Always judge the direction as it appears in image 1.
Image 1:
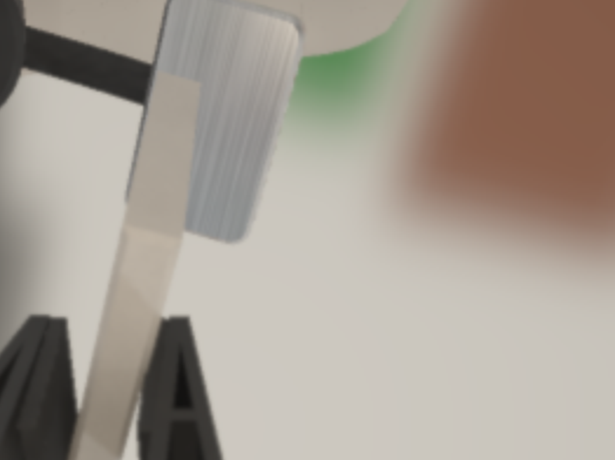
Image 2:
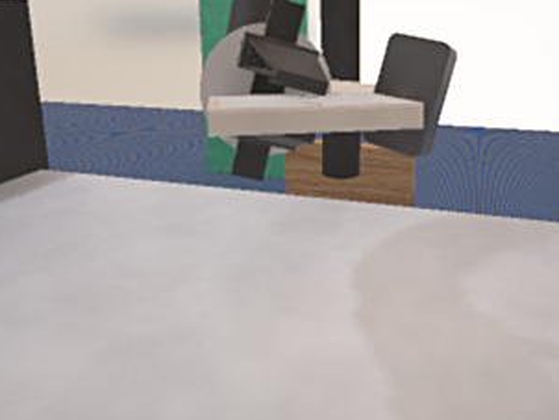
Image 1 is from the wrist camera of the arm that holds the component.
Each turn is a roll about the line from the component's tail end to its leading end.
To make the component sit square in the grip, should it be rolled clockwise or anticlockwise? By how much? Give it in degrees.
15 deg anticlockwise

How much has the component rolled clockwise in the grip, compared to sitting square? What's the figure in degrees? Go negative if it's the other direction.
15
